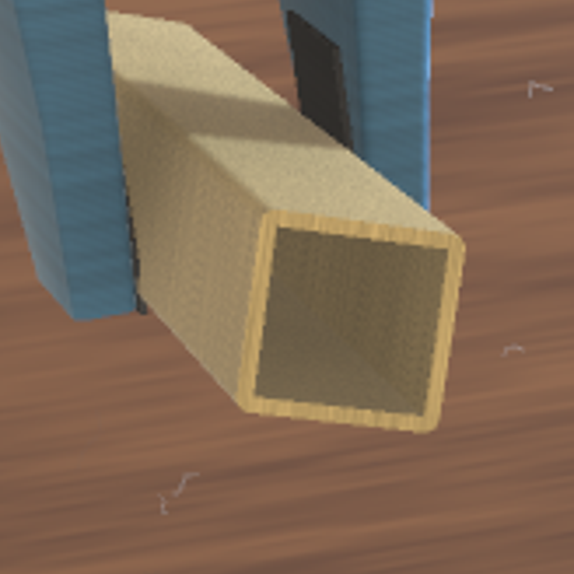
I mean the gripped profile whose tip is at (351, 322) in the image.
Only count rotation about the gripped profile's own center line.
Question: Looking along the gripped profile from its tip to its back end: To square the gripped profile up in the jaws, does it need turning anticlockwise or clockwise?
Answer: Anticlockwise
